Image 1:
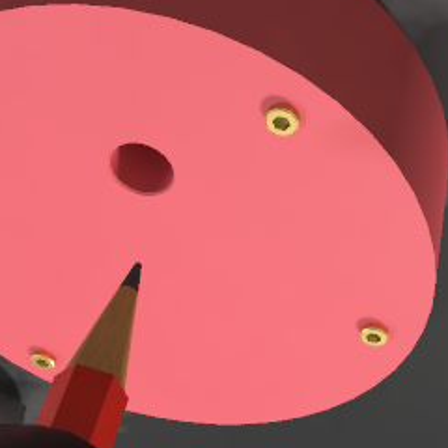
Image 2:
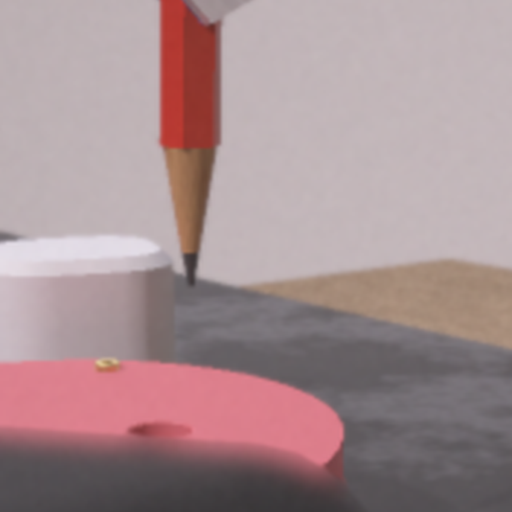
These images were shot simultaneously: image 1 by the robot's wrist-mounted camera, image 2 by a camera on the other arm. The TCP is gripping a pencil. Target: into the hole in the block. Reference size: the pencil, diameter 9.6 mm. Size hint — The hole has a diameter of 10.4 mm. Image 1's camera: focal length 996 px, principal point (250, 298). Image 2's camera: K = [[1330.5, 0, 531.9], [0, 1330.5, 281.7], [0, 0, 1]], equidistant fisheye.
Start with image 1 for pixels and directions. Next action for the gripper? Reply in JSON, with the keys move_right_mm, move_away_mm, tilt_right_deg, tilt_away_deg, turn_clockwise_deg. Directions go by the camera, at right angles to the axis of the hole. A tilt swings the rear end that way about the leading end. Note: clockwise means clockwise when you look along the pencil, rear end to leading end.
{"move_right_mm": -4.7, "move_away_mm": 7.6, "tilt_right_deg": 0, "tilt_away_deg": 0, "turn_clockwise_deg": 0}
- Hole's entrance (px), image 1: (140, 169)
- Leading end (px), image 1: (138, 264)
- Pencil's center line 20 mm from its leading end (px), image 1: (94, 380)
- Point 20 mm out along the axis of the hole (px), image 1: (103, 261)
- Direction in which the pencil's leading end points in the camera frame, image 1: [0.20, -0.75, 0.63]
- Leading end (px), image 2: (191, 285)
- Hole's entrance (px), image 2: (160, 430)
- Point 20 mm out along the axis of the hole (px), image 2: (156, 306)
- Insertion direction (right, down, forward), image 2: [-0.03, 0.99, 0.17]
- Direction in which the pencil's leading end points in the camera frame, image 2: [-0.03, 0.99, 0.16]
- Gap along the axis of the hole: 24.4 mm
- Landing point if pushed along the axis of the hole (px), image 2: (195, 441)
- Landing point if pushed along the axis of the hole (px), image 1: (182, 149)
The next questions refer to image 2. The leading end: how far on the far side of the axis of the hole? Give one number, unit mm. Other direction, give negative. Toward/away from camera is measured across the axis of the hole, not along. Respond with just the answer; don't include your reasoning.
-7.1
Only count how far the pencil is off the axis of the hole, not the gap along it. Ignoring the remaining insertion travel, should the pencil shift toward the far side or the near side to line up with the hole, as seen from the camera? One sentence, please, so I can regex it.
It should shift toward the far side.
